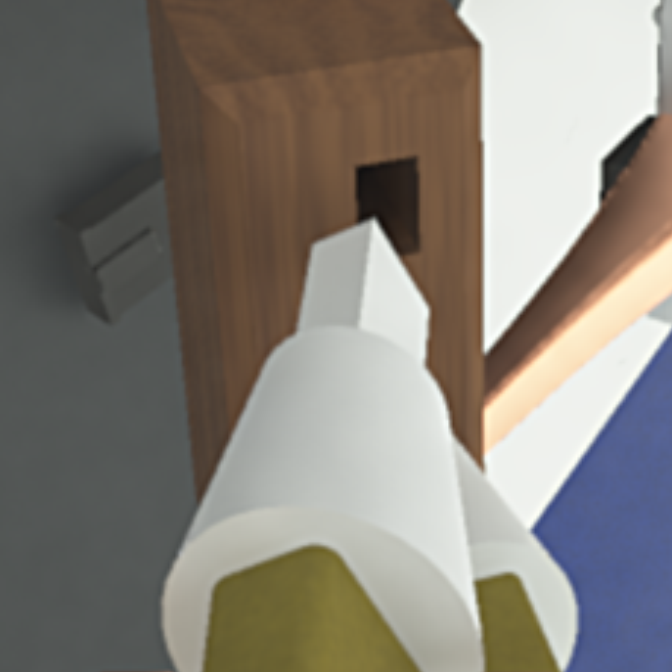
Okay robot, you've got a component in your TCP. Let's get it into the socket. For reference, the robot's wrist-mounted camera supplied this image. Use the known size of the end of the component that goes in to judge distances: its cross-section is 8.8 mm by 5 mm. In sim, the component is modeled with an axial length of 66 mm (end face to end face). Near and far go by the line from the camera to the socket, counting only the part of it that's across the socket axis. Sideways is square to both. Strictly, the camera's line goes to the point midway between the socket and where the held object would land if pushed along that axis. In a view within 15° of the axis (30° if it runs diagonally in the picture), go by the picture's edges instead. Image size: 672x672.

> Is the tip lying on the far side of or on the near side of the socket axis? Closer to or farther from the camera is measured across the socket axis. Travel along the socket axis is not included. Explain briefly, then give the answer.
Tip at (371, 274), socket at (388, 210)
Gap along the axis ≈ 8.8 mm
Pushed straight in, it lands at (341, 216)
Its miss has a component of 17.1 px to the near side
Scale that way ≈ 10.51 px/mm
Offset = 17.1 / 10.51 = 1.6 mm
=> Near side

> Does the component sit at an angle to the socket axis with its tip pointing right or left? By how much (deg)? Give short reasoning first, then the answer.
Tip at (371, 274)
30 mm back along its center line: (336, 555)
If it were straight, that would be at (506, 529)
The difference has a component of 160.8 px left
At about 16.9 px/mm, that's 160.8 / 16.9 = 9.5 mm
Its tail end leans asin(9.5 / 30) = 18° that way, so its tip points right
=> 18 degrees right

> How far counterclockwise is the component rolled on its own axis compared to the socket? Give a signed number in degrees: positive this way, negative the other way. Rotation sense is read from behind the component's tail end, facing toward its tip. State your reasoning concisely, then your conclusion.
Across its tip, its midline runs from (343, 285) to (400, 262)
Matched to the socket, that would run from (339, 273) to (403, 274)
So it's rolled about 26° counterclockwise
=> 26
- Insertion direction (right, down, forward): [-0.35, -0.43, 0.83]
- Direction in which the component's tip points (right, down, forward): [-0.01, -0.47, 0.88]
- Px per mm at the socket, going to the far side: 10.4
